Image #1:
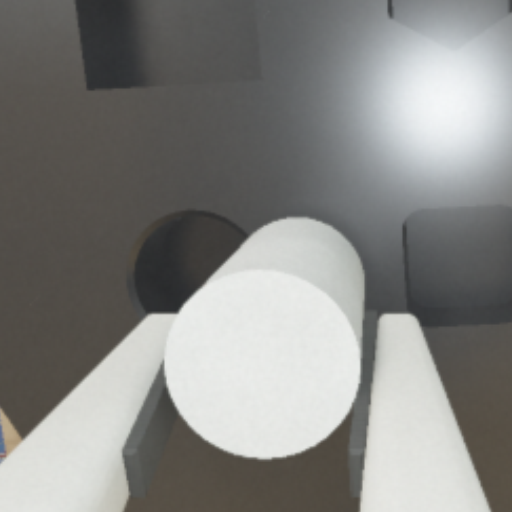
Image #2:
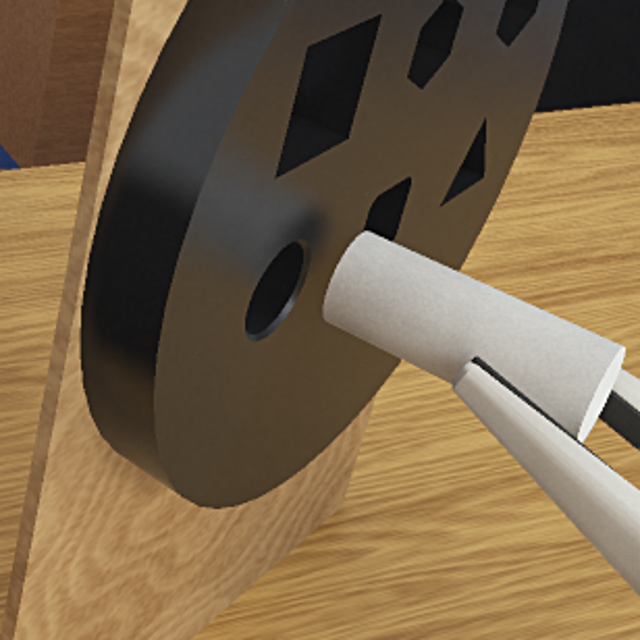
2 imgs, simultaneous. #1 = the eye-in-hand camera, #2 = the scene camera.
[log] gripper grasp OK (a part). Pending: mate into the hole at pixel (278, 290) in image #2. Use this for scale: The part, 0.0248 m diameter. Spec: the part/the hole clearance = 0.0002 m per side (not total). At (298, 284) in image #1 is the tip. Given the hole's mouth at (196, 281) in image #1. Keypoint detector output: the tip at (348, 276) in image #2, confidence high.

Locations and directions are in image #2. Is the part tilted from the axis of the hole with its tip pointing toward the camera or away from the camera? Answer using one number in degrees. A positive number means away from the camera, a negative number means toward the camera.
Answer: -3
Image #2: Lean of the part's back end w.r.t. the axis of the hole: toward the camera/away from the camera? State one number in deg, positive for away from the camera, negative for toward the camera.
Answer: 3
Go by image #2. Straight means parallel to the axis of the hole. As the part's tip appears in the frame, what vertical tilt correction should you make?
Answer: Tip tilted up
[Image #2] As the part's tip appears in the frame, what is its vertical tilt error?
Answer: Tip tilted down
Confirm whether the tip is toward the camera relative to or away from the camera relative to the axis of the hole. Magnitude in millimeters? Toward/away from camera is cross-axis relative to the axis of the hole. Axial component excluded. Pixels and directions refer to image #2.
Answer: away, 18 mm
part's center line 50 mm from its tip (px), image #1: (272, 345)
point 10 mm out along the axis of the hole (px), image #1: (183, 290)
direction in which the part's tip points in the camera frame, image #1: [-0.05, -0.24, 0.97]
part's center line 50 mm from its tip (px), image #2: (549, 372)
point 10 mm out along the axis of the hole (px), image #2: (314, 310)
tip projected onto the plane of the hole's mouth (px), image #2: (322, 263)
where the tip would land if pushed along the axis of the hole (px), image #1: (303, 277)
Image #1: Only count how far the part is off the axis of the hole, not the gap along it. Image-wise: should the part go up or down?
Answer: Down
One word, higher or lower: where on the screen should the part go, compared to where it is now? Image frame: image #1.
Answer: lower
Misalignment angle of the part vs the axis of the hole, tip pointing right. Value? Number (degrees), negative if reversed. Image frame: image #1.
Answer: -4
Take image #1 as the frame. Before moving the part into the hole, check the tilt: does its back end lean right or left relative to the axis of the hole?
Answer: right
